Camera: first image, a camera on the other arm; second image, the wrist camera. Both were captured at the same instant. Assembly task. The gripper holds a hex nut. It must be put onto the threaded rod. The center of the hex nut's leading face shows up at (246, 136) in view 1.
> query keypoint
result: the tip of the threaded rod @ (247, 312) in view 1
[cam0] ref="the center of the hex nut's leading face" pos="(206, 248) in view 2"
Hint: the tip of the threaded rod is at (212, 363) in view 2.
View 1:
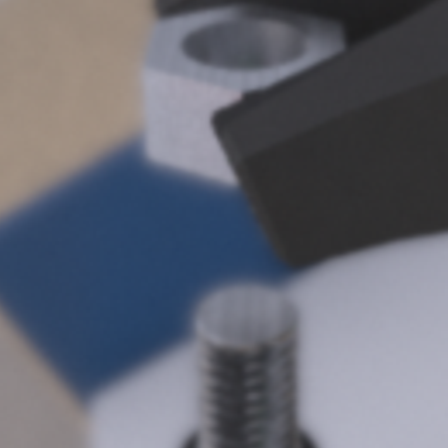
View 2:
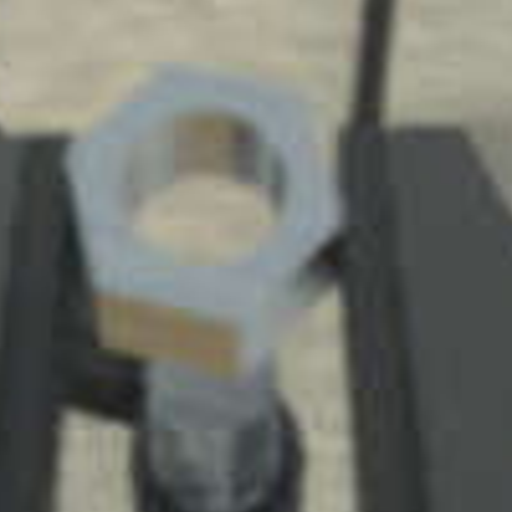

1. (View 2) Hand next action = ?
It's lined up and straight, so slide it straight on.
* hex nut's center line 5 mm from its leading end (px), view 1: (245, 69)
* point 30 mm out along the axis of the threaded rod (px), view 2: (199, 90)
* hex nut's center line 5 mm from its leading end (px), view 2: (204, 202)
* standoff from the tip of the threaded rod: 1.4 cm
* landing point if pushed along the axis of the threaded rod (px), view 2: (212, 365)
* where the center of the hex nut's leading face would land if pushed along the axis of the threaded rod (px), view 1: (248, 312)
